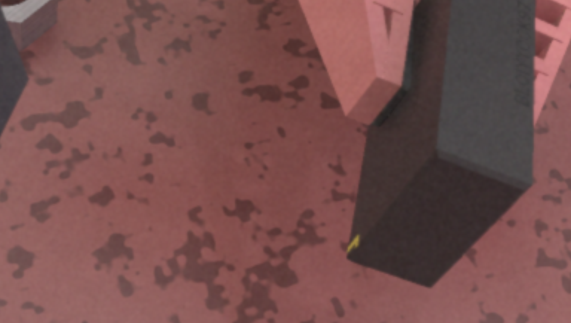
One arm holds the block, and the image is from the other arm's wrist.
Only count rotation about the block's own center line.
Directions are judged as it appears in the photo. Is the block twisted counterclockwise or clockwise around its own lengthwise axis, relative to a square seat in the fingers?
counterclockwise
